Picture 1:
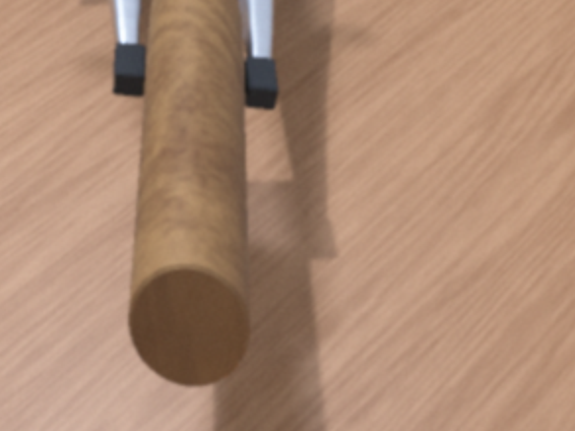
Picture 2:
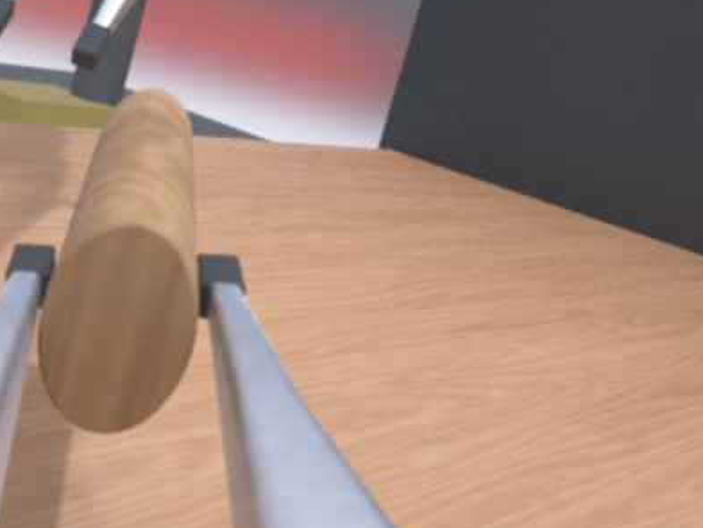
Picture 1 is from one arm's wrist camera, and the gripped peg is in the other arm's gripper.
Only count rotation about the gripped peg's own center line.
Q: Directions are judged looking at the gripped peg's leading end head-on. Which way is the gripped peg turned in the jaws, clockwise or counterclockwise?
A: Counterclockwise

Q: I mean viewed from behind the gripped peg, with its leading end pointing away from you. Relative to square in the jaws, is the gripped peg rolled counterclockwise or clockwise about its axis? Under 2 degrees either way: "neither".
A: Clockwise

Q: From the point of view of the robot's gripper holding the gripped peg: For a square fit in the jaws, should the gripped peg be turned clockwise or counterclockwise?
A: Counterclockwise

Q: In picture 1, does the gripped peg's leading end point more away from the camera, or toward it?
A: Toward
